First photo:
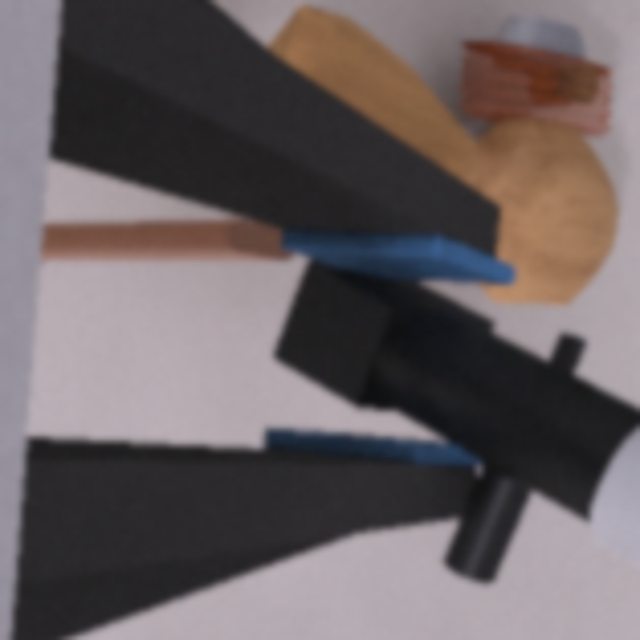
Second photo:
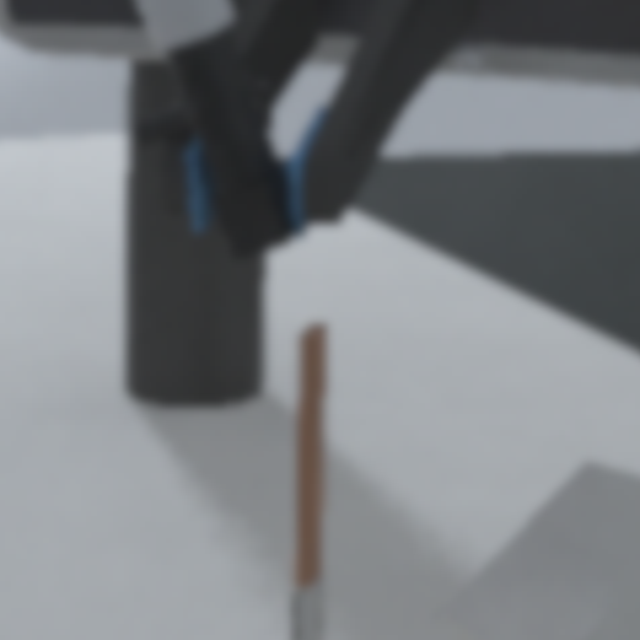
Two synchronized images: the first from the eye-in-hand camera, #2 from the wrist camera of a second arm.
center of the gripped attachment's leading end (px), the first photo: [343, 316]
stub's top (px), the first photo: [262, 240]
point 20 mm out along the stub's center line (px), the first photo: [430, 238]
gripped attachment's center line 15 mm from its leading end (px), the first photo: [478, 390]
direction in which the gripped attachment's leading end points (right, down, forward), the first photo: [-0.74, -0.45, 0.50]
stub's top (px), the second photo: [313, 329]
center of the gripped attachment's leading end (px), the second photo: [273, 239]
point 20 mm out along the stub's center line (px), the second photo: [317, 192]
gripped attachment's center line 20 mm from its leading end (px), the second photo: [224, 110]
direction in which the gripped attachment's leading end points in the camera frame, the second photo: [0.31, 0.85, 0.43]
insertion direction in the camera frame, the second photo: [-0.06, 0.91, 0.40]
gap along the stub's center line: 12.4 mm
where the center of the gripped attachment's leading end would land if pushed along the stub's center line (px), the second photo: [271, 323]
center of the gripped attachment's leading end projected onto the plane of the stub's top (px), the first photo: [243, 312]
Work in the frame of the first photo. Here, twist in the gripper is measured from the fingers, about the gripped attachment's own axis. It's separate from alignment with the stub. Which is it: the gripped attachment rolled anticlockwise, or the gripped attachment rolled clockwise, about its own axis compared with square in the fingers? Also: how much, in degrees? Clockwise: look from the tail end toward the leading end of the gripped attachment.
1° anticlockwise
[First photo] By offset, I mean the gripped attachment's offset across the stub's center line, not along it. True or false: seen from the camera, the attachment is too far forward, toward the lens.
True
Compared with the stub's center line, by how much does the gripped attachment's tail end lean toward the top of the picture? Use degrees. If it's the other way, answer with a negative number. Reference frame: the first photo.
-21
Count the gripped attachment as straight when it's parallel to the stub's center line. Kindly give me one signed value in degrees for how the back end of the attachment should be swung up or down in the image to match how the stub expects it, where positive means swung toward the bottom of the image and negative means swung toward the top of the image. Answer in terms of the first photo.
-21°
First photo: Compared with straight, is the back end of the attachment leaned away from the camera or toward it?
Away from the camera
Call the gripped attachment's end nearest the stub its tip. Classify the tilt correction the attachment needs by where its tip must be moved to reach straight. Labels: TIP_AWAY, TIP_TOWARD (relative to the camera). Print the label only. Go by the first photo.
TIP_AWAY
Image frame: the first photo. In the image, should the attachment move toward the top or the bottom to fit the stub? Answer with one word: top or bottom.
top
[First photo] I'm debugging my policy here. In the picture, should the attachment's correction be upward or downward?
Upward
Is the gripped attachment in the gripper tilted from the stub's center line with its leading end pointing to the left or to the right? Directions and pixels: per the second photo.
right
